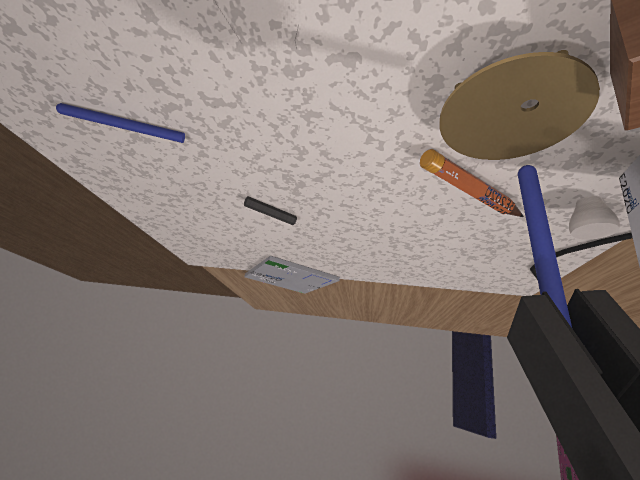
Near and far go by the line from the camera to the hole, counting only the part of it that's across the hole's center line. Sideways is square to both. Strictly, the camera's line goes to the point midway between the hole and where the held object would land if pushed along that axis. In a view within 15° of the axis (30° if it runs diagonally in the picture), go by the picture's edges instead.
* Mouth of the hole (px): (529, 105)
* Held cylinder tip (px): (525, 167)
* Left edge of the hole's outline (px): (520, 108)
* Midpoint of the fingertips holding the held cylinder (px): (550, 311)
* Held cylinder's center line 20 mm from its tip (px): (535, 213)
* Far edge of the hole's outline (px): (530, 111)
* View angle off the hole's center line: 48 deg
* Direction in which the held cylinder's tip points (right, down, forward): [0.12, -0.87, 0.47]
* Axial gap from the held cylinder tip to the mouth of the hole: 29 mm
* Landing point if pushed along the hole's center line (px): (519, 105)
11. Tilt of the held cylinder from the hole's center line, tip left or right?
Left
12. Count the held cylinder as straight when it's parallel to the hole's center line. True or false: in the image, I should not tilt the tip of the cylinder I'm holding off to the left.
True
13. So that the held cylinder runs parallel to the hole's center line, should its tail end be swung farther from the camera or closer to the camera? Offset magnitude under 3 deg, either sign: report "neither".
Farther
